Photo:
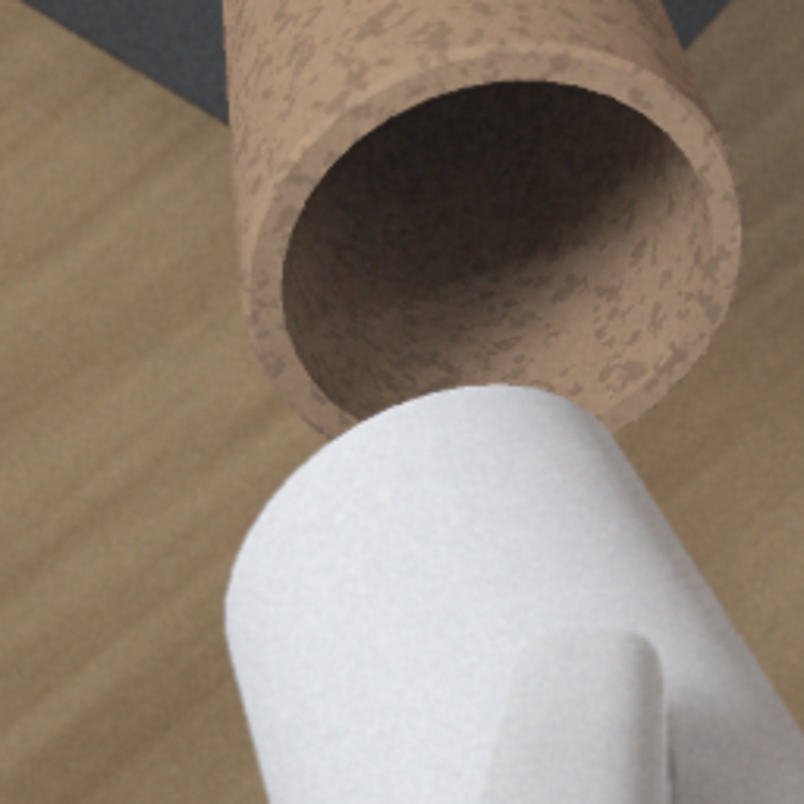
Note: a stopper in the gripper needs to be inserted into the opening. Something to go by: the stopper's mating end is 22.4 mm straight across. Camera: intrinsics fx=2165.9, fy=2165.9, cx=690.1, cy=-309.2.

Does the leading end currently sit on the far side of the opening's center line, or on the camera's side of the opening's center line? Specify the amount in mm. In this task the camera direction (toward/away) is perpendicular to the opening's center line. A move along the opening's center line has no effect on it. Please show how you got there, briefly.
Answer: Leading end at [437, 563], opening at [501, 270]
Gap along the axis ≈ 10.7 mm
Pushed straight in, it lands at [413, 423]
Its miss has a component of 126.8 px away from the camera
Scale that way ≈ 15.19 px/mm
Offset = 126.8 / 15.19 = 8.3 mm
=> 8.3 mm to the far side

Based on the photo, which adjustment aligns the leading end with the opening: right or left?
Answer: right

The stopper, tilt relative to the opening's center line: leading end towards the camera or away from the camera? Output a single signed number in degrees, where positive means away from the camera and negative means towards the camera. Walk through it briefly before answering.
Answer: If it were straight, the stopper would be seen about 43° from end-on
It's seen about 47° from end-on
Its rear end leans 47 - 43 = 4° away from the camera, so its leading end points towards the camera
=> -4

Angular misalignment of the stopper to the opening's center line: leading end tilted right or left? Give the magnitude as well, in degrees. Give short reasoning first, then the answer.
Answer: Leading end at [437, 563]
10 mm back along its center line: [503, 715]
If it were straight, that would be at [463, 719]
The difference has a component of 40.5 px right
At about 22.25 px/mm, that's 40.5 / 22.25 = 1.8 mm
Its rear end leans asin(1.8 / 10) = 10° that way, so its leading end points left
=> 10 degrees left

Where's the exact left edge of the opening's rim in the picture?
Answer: [285, 324]

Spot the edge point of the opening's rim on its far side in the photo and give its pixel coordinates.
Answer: [534, 440]

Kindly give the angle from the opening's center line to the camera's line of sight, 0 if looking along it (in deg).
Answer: 36

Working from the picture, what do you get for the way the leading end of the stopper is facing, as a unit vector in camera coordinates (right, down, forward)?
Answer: [-0.41, -0.36, 0.84]

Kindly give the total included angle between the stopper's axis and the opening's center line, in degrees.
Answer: 11
